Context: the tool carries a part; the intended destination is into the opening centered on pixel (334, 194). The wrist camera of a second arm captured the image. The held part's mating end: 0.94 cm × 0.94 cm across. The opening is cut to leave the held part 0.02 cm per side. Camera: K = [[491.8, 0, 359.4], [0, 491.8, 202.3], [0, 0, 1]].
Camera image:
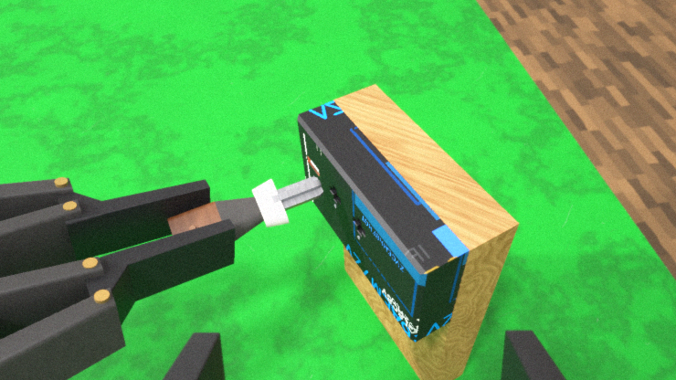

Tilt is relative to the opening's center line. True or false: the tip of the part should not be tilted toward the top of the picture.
False

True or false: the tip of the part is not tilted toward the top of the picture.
True

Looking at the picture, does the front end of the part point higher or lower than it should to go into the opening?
lower

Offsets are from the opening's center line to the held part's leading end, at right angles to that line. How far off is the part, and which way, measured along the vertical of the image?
6.4 mm toward the top

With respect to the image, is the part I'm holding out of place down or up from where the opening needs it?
up

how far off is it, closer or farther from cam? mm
closer, 4.4 mm

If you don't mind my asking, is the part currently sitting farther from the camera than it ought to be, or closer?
closer

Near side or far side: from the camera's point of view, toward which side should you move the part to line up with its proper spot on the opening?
Far side

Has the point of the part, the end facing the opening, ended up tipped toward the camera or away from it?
Toward the camera
